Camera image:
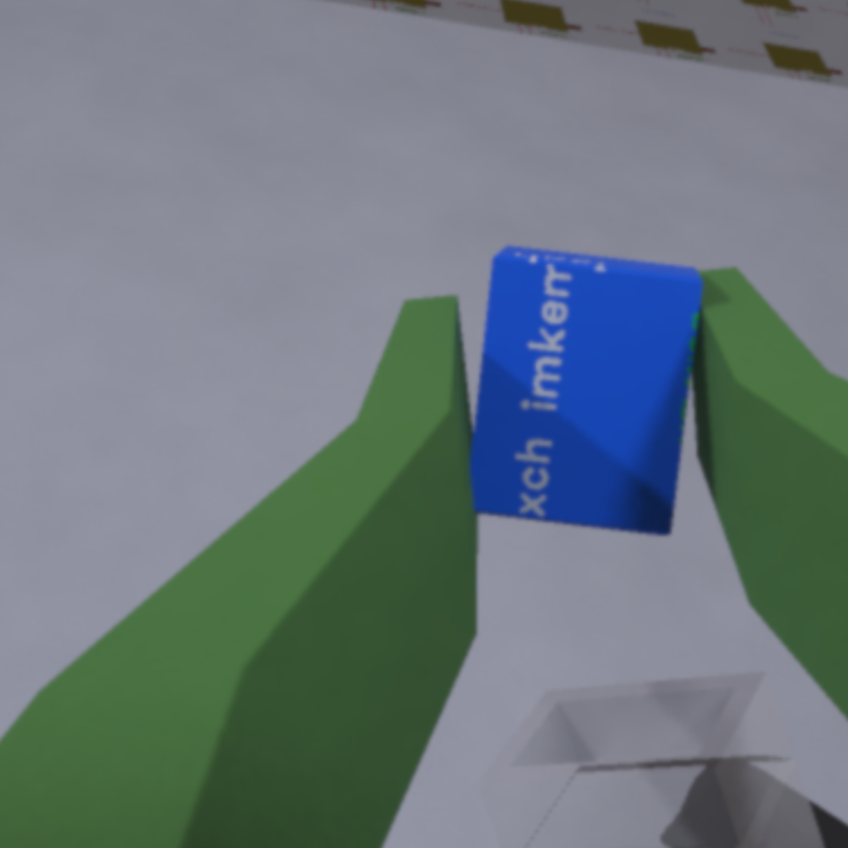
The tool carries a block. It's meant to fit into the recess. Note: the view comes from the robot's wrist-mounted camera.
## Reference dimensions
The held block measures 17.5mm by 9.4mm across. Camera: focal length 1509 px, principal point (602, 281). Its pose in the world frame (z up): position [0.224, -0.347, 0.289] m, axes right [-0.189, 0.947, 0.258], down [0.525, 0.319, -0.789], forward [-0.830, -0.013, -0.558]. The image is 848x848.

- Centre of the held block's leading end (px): (570, 511)
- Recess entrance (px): (623, 726)
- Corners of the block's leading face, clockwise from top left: (476, 487), (668, 510), (670, 538), (464, 513)
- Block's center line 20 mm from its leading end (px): (596, 285)
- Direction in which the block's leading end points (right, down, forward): [-0.12, 0.99, 0.10]
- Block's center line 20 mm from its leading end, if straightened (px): (496, 298)
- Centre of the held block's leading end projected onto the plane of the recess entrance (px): (641, 717)
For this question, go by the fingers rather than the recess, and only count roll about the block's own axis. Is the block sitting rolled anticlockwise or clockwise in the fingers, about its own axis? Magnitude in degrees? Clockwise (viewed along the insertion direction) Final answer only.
Clockwise, 5 degrees
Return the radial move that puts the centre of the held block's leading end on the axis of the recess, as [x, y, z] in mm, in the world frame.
[1.1, -1.3, -0.6]
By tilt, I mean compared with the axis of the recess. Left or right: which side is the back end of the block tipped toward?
Right
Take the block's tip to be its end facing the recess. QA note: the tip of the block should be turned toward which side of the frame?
Right
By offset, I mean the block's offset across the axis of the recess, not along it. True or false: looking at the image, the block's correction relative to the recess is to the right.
False
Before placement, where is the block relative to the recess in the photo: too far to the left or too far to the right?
It's too far to the right.
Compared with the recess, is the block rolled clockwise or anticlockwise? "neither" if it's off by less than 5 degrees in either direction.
Anticlockwise
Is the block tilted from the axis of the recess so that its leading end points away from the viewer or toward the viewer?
Toward
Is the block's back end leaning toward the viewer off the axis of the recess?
No
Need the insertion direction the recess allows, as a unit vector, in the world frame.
[0.27, 0.59, -0.76]
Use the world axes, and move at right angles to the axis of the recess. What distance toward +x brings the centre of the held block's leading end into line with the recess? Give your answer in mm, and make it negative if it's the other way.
1.1
